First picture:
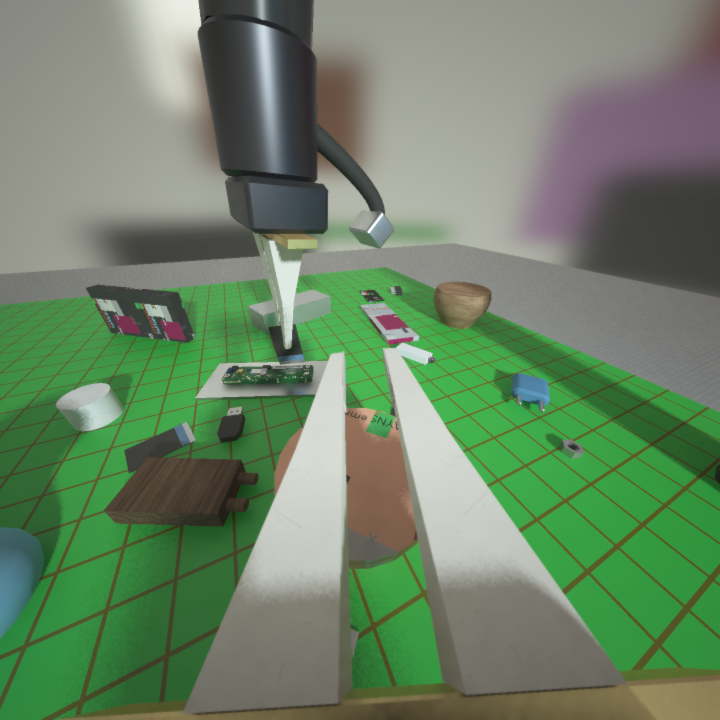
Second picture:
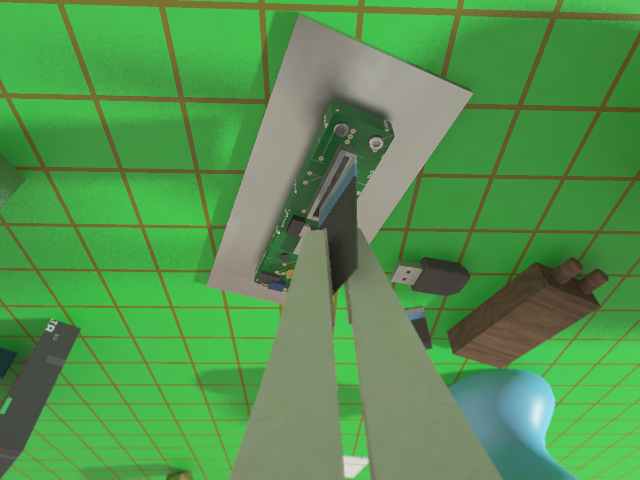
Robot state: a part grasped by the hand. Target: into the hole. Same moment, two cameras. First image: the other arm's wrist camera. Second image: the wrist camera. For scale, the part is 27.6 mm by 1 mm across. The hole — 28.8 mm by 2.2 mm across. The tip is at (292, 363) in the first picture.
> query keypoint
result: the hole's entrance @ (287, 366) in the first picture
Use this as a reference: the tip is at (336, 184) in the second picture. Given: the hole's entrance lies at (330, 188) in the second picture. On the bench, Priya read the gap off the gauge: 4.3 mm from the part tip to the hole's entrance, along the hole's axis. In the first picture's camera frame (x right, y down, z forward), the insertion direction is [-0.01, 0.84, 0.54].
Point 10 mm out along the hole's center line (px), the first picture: (286, 359)
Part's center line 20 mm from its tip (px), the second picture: (335, 226)
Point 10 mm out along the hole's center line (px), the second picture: (331, 206)
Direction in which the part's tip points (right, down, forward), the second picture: [0.04, -0.77, 0.64]
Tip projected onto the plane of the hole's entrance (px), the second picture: (336, 176)
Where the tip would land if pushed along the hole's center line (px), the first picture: (293, 366)

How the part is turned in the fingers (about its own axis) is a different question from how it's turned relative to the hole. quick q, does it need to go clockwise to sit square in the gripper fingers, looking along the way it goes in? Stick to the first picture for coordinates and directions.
no

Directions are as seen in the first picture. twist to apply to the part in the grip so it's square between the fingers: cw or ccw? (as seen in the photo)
ccw

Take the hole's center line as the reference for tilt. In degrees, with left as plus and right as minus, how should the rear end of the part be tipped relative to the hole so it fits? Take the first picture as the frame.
-6°

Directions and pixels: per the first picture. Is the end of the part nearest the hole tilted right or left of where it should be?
right

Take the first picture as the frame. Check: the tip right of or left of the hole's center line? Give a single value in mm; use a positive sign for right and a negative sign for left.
5.5

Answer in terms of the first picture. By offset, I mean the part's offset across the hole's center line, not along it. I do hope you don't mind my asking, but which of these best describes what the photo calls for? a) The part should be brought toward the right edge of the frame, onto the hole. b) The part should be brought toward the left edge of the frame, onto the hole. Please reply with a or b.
b

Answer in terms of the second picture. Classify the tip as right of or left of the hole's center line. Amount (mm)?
2.4 mm right

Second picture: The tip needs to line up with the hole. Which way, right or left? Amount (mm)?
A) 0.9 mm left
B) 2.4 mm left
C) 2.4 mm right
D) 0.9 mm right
B
